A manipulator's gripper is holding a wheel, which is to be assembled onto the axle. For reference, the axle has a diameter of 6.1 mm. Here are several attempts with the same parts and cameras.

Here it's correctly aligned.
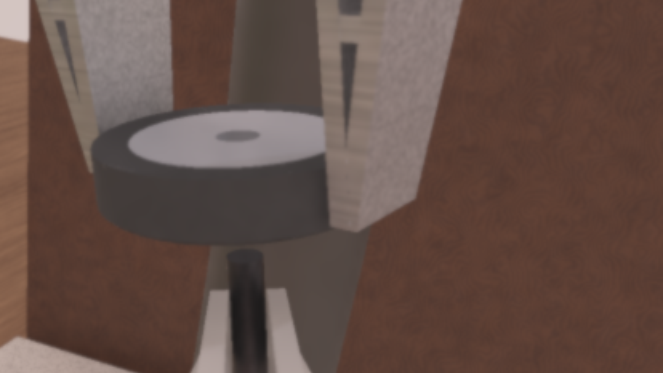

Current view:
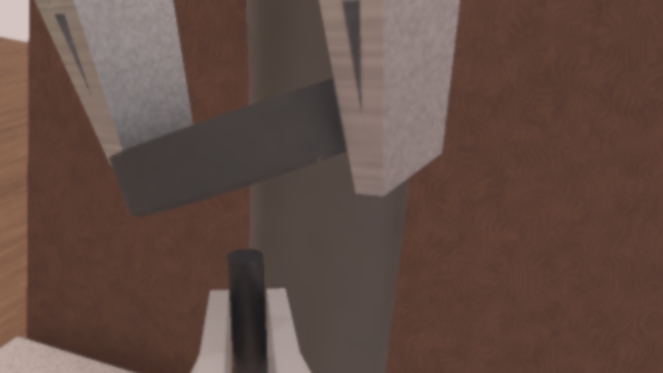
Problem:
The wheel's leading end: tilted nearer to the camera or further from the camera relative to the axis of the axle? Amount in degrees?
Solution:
15 degrees nearer
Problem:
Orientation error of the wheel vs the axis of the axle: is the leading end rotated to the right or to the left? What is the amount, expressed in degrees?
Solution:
16 degrees right
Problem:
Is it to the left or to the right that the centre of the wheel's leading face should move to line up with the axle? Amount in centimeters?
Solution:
0.48 cm left
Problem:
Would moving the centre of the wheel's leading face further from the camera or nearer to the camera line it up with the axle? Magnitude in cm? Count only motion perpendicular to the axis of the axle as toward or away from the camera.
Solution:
0.36 cm further
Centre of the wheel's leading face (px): [270, 170]
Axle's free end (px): [244, 255]
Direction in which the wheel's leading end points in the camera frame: [0.32, 0.94, 0.14]

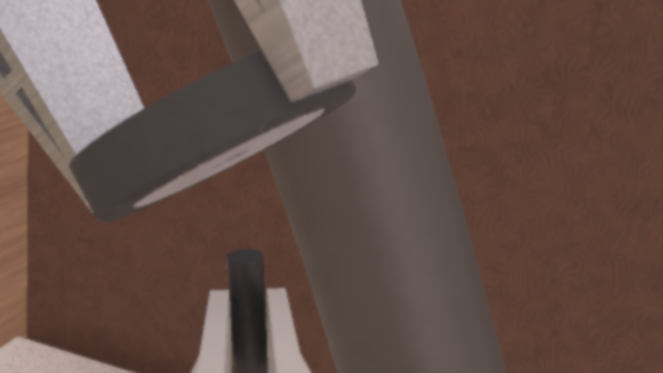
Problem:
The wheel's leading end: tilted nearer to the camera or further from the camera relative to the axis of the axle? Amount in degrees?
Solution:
20 degrees nearer
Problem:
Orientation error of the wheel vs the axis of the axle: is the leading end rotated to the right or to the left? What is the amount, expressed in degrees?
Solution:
24 degrees right
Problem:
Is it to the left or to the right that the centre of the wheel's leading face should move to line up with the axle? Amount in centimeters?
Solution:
0.15 cm right
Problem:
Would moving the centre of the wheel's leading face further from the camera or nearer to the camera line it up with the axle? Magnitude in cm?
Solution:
0.03 cm further
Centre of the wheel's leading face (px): [229, 159]
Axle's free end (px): [244, 255]
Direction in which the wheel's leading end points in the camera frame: [0.45, 0.89, 0.06]

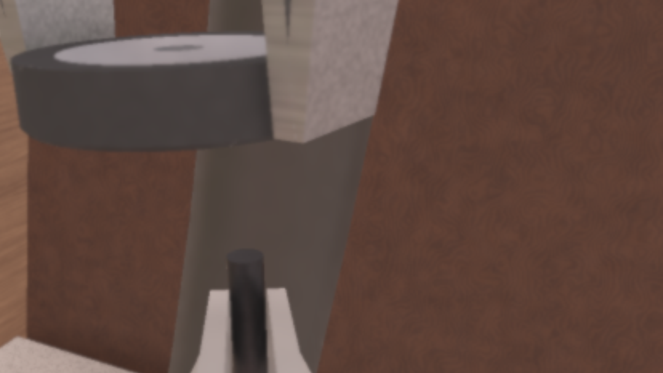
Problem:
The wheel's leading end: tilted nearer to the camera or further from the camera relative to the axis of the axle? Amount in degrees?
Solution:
3 degrees nearer
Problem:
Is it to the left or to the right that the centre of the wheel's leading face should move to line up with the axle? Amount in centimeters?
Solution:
0.78 cm right
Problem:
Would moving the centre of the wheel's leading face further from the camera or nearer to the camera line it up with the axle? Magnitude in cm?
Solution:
0.86 cm further
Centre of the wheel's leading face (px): [183, 116]
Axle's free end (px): [244, 255]
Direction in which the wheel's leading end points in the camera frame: [0.04, 0.94, 0.33]

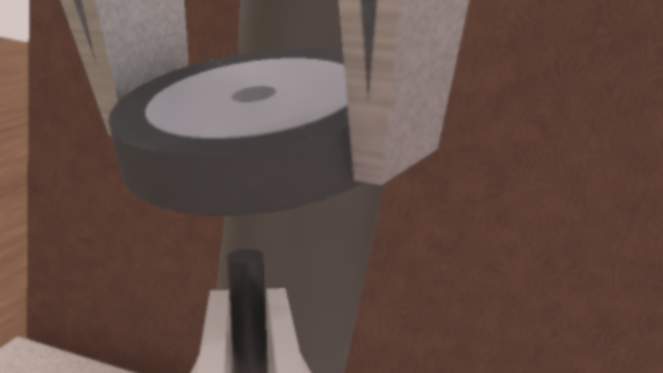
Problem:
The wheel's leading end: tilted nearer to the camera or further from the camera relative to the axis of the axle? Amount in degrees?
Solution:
7 degrees further
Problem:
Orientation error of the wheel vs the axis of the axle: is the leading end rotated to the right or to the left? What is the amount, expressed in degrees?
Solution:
6 degrees right
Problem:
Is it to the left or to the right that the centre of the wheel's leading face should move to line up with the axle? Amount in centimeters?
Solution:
0.37 cm left
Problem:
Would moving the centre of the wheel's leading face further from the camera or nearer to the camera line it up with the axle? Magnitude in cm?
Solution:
0.23 cm nearer
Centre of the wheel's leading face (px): [262, 151]
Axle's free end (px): [244, 255]
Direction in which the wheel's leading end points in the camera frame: [0.13, 0.86, 0.49]
